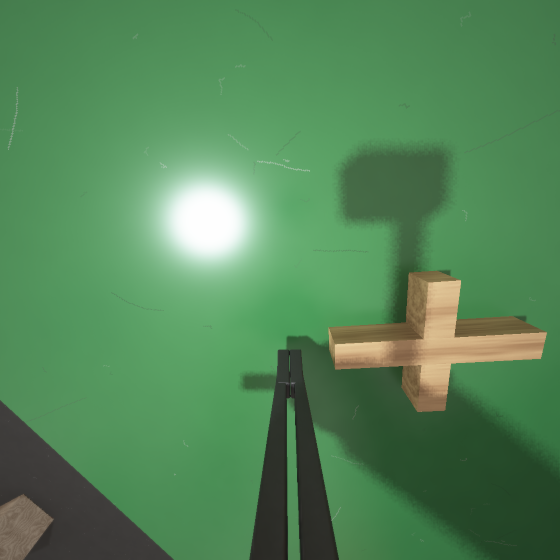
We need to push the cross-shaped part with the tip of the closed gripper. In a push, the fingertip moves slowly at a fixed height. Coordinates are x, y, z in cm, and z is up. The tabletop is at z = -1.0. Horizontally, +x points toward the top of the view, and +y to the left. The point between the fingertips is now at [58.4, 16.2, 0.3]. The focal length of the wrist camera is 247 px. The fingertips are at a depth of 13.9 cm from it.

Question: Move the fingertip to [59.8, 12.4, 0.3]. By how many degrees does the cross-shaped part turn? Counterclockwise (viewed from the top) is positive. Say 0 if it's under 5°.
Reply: -6
